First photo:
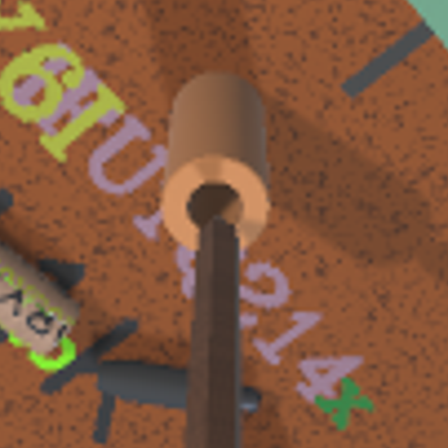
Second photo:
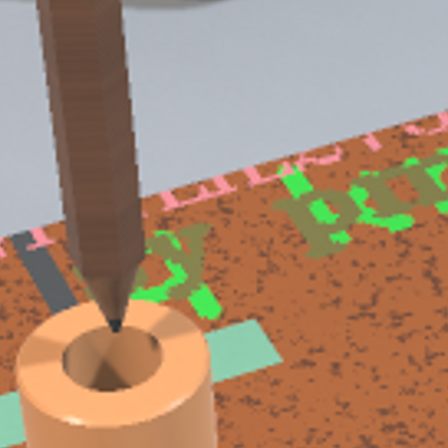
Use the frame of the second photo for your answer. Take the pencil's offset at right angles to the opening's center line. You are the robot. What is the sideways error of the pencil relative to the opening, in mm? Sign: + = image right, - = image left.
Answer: +0.7 mm
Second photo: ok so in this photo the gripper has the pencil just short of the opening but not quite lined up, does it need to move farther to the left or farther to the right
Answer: farther to the left
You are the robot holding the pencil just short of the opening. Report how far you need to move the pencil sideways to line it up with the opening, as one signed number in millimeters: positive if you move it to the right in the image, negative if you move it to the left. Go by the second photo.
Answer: -0.7 mm
